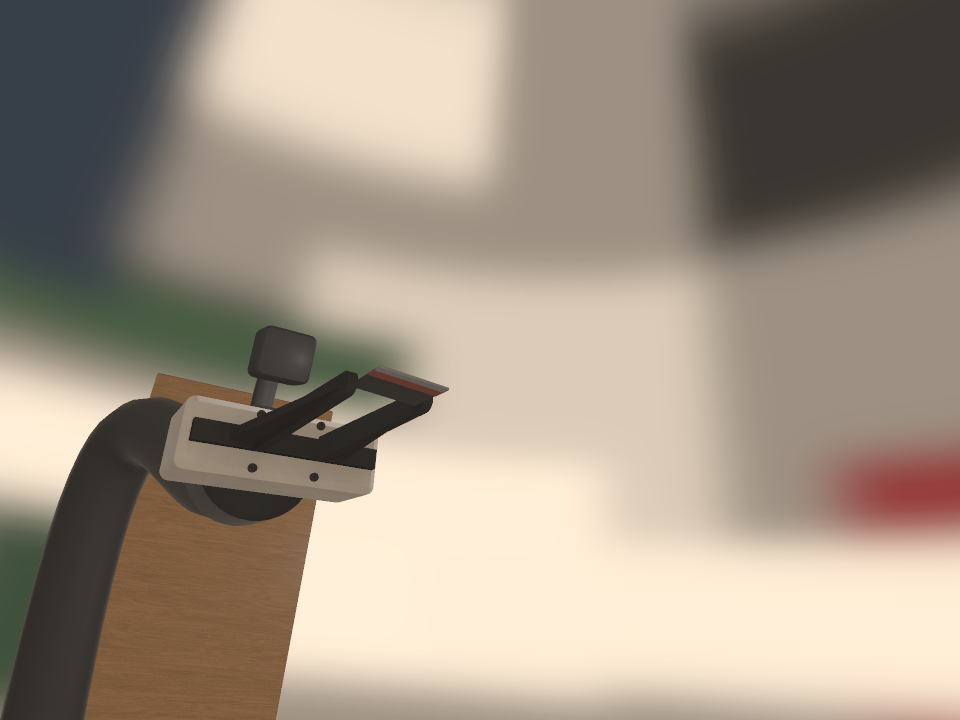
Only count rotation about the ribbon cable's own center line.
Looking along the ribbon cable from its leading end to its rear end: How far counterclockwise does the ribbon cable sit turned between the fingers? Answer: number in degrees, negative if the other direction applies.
-4

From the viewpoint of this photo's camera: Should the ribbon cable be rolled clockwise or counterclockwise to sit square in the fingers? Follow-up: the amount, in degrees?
counterclockwise, 4°

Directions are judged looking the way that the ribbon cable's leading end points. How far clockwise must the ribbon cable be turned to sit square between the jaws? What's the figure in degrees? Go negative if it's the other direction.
+4
